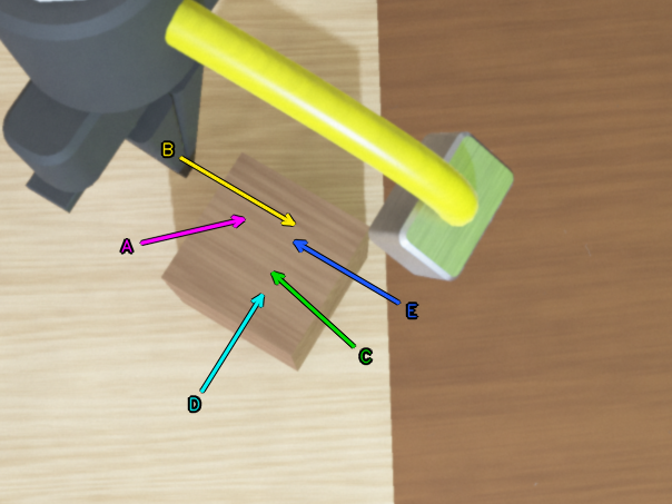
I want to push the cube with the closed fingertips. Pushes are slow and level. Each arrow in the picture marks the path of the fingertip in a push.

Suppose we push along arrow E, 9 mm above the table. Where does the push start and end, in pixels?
From [398, 302] to [295, 242]

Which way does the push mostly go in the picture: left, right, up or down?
left

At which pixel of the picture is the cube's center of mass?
[271, 266]

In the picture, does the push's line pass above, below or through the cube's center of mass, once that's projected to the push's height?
Above it

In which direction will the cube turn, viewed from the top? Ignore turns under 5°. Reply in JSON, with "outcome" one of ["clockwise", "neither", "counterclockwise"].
{"outcome": "counterclockwise"}
